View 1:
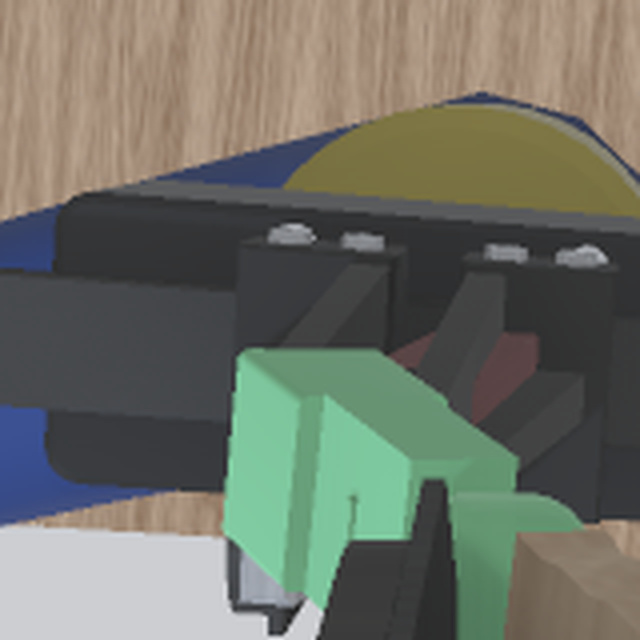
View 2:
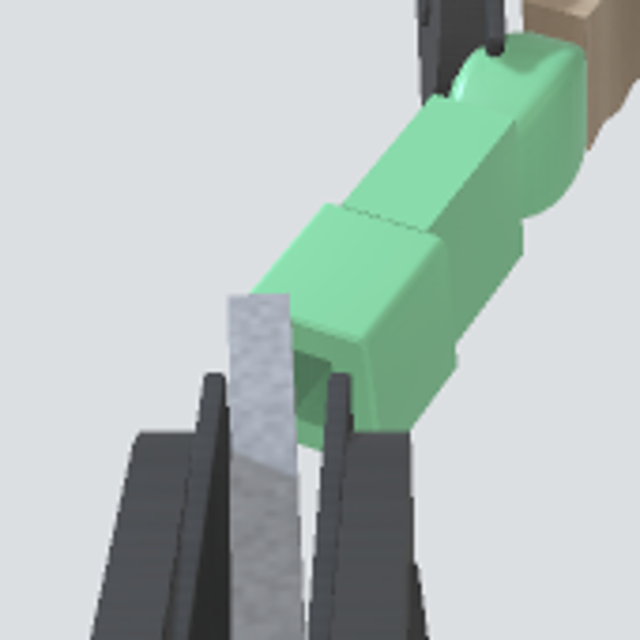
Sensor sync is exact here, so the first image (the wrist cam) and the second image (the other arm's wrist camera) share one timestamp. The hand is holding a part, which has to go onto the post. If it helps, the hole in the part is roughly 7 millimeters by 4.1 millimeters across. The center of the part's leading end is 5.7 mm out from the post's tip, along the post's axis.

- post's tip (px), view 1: (267, 557)
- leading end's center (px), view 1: (301, 441)
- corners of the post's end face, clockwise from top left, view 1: (250, 517), (289, 520), (284, 598), (246, 595)
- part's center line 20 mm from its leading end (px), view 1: (419, 537)
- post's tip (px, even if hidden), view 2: (261, 331)
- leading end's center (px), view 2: (310, 389)
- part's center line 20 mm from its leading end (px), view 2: (447, 215)
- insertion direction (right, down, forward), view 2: [0.09, 0.60, -0.80]
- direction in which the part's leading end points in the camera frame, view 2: [-0.46, 0.65, -0.61]
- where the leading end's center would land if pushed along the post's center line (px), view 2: (313, 440)
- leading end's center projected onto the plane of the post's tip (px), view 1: (318, 431)

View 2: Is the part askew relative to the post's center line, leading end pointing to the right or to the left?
left

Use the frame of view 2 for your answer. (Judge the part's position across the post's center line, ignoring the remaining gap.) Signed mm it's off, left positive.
-3 mm

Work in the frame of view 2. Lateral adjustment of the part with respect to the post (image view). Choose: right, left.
Left

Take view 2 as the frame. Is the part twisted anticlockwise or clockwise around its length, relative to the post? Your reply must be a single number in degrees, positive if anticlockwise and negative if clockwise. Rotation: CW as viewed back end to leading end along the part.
-2

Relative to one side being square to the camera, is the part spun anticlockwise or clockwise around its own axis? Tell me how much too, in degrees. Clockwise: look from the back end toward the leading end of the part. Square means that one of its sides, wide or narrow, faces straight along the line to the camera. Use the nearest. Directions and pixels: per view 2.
31° clockwise

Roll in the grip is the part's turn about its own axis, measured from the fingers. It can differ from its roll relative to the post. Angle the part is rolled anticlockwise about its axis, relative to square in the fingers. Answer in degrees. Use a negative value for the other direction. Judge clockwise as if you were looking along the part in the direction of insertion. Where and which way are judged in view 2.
-10

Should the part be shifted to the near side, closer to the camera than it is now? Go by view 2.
Yes

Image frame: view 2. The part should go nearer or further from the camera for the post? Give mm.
Nearer, 9 mm.

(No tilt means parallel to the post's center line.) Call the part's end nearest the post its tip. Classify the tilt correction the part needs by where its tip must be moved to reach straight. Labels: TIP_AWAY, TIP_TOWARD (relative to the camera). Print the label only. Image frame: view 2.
TIP_TOWARD

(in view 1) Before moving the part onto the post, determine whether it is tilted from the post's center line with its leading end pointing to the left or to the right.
left

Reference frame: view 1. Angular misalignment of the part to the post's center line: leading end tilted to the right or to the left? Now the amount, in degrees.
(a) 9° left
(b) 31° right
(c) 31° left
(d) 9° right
c
